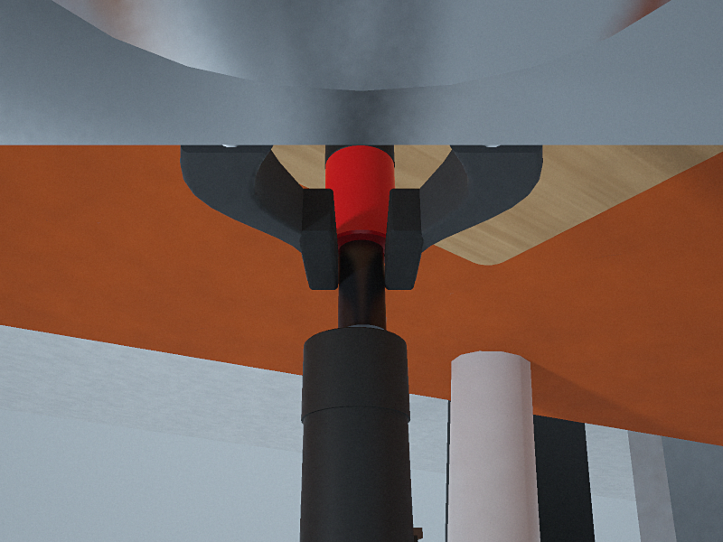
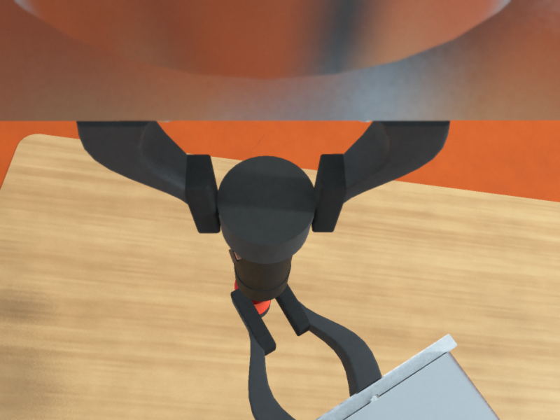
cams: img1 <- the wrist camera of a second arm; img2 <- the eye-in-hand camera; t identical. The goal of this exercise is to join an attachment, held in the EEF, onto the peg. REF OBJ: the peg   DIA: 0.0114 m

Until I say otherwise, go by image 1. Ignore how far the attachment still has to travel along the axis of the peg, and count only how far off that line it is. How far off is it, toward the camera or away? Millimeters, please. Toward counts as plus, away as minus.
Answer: +4 mm

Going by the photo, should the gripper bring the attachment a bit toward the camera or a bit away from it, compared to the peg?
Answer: A bit away from the camera, 4 mm.
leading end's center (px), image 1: (355, 346)
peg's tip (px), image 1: (362, 334)
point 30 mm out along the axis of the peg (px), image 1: (364, 467)
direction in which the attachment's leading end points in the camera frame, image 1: [-0.01, -0.88, 0.47]
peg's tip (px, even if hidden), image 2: (253, 272)
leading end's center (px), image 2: (261, 275)
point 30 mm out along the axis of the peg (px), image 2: (253, 249)
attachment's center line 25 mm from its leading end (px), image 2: (263, 256)
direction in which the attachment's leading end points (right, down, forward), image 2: [-0.05, 0.41, 0.91]
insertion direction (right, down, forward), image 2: [-0.05, 0.41, 0.91]
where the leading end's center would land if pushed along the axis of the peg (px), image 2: (261, 278)
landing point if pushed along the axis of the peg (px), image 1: (354, 327)

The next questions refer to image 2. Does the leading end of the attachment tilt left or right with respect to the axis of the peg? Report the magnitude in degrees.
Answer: 0.0°
